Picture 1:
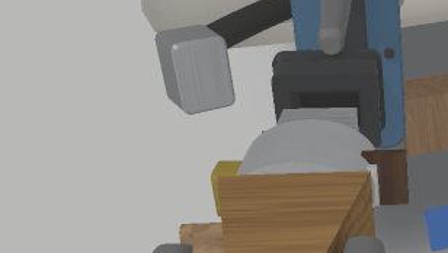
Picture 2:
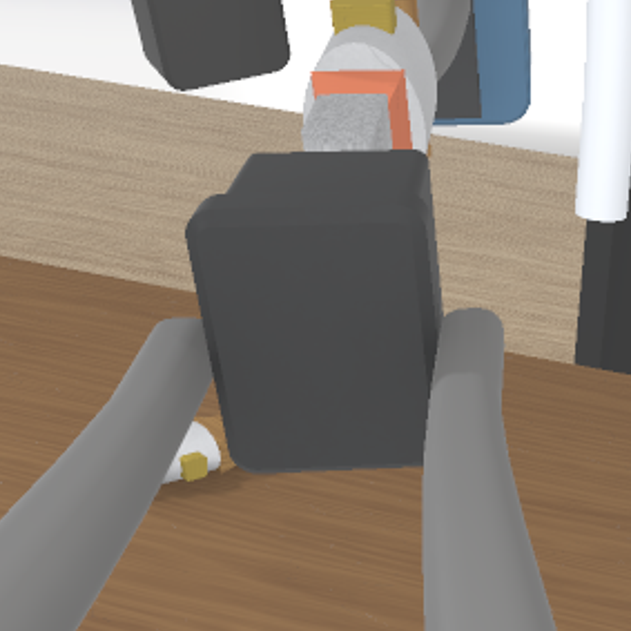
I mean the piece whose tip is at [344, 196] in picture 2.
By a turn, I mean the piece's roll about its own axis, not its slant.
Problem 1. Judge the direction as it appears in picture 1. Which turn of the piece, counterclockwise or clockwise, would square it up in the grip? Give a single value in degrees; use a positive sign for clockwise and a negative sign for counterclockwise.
0

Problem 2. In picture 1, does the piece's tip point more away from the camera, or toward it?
Away
